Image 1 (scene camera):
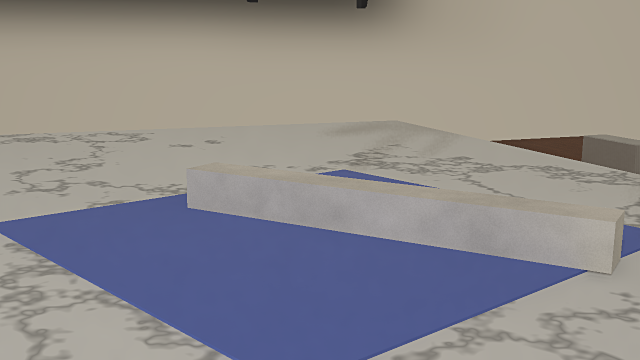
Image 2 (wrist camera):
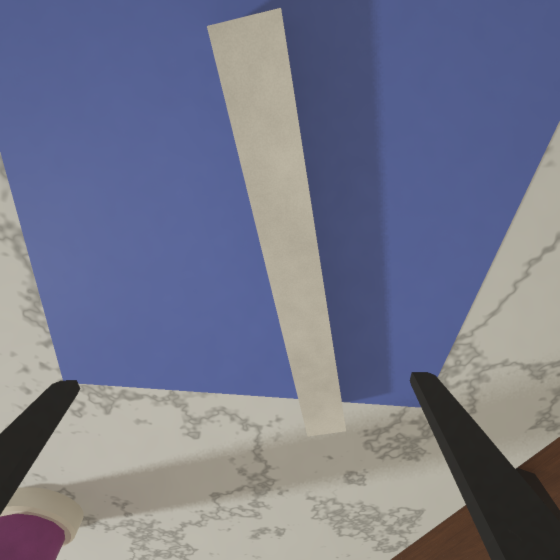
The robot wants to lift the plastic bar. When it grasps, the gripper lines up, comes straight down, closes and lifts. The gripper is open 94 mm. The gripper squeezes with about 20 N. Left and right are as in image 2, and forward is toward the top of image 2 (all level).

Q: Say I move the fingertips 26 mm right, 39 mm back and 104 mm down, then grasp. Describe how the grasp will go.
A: The fingers miss it, and close on air.
